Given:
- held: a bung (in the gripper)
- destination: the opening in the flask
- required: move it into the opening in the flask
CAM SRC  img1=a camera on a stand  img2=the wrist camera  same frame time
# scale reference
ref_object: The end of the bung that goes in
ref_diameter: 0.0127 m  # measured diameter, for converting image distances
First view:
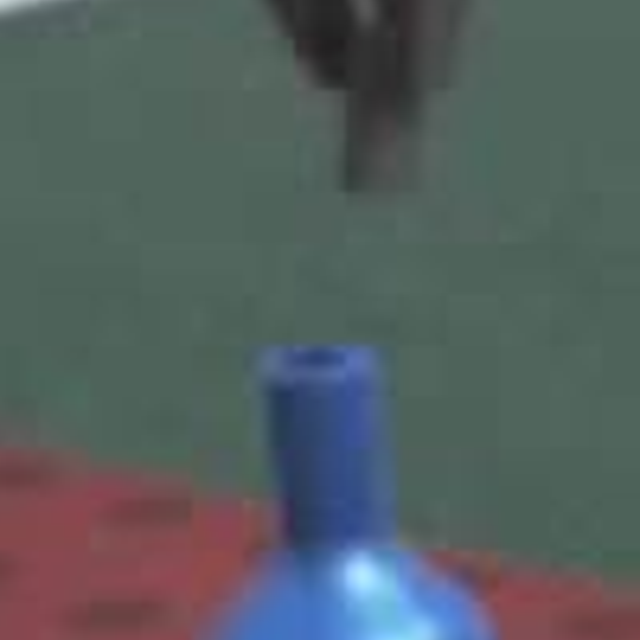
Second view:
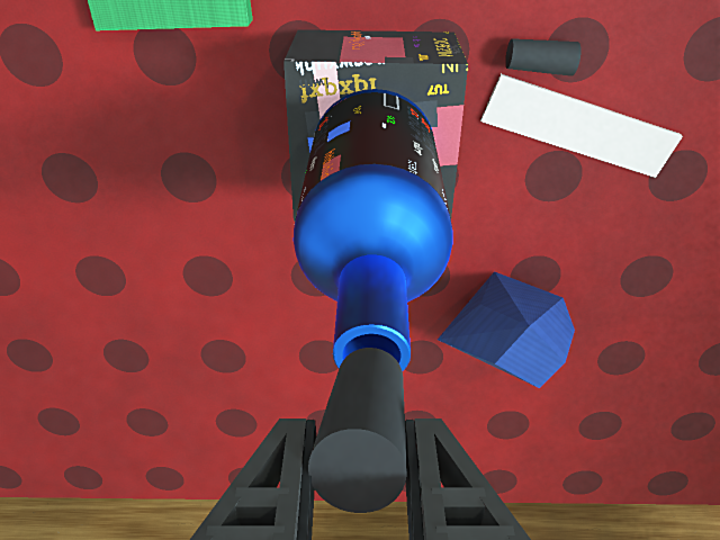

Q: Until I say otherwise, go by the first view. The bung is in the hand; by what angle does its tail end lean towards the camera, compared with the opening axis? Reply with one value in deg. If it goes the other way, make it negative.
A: -13.7

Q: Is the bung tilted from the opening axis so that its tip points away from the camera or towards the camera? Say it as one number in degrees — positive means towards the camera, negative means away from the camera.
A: 13.7

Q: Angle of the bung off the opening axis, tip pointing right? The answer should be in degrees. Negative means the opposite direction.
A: -10.7

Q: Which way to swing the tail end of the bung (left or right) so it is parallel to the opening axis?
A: left

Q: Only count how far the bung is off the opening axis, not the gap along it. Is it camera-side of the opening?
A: No.

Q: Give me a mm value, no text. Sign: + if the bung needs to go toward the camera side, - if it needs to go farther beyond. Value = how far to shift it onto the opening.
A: 10.6
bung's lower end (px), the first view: (376, 195)
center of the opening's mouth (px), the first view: (314, 360)
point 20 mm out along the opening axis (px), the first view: (301, 238)
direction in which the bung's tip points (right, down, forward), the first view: [-0.08, 1.00, -0.03]
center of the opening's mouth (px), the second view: (371, 356)
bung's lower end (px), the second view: (370, 377)
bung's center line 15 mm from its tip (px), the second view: (364, 423)
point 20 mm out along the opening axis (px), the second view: (371, 424)
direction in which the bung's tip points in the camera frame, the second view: [0.08, -0.30, 0.95]
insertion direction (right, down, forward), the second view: [0.02, -0.57, 0.82]
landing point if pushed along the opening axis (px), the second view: (371, 298)
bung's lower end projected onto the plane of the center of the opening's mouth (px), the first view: (390, 335)

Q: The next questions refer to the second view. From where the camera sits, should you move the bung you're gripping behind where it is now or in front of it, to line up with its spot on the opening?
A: Behind
